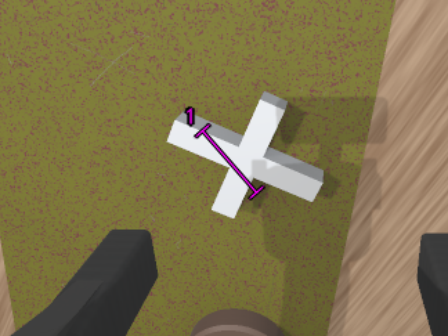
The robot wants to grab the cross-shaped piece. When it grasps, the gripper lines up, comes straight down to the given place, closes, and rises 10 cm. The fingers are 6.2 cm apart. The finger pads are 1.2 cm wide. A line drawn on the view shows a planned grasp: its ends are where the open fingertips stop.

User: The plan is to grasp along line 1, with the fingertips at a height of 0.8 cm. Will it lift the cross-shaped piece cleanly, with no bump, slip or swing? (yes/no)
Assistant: no
